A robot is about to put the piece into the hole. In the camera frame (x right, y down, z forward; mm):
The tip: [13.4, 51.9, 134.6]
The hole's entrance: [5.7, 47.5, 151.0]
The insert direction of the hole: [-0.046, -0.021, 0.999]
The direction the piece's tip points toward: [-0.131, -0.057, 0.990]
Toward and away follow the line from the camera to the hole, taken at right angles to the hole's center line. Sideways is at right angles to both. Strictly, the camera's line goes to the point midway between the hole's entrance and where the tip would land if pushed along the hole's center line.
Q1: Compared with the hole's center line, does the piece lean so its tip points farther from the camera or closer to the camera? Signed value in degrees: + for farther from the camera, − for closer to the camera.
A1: -3
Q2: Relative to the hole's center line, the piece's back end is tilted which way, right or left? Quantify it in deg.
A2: 4° right
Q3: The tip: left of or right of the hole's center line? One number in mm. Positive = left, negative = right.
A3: -5.4
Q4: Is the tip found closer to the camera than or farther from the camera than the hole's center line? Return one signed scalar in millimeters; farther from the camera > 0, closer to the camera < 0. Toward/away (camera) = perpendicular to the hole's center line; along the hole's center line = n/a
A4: 6.0
